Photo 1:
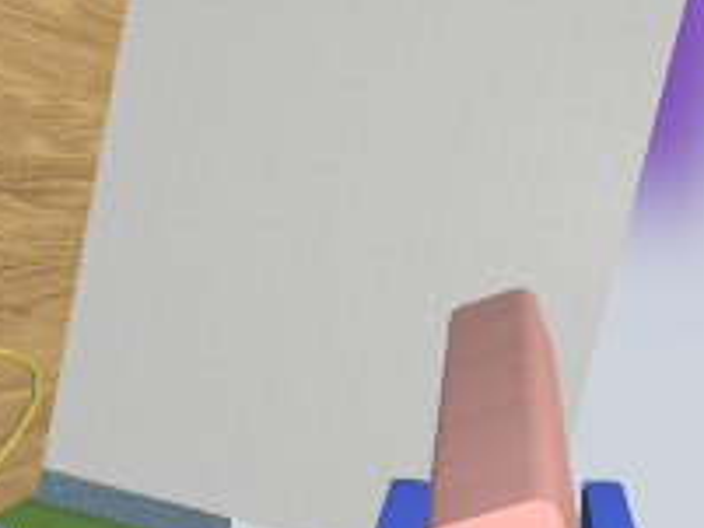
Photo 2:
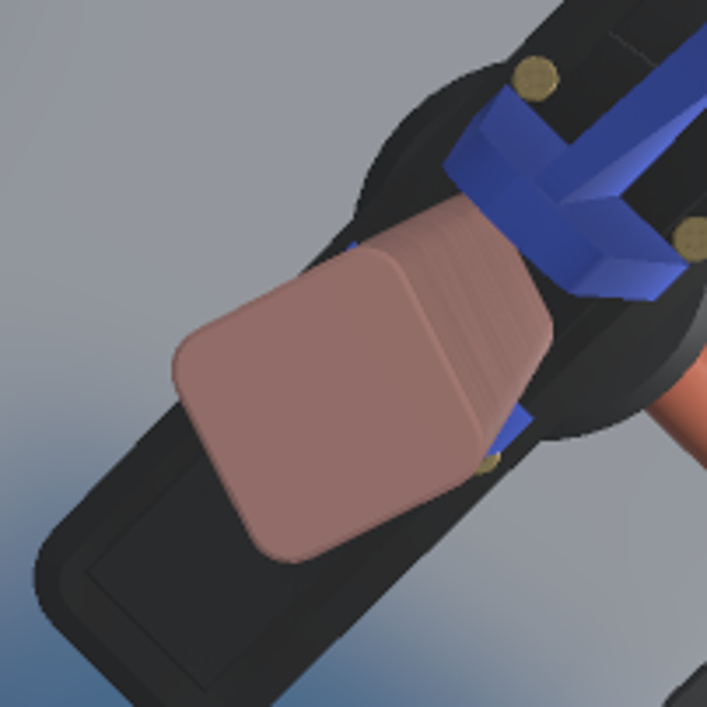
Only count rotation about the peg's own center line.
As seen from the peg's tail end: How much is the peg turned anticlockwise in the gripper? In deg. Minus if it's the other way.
18
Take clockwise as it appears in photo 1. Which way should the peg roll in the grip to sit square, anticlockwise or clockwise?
clockwise
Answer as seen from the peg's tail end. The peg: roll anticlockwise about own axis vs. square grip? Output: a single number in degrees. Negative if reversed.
18
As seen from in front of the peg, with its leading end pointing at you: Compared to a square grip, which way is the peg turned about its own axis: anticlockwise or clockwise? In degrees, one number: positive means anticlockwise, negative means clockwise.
-18
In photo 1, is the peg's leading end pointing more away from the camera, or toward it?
away
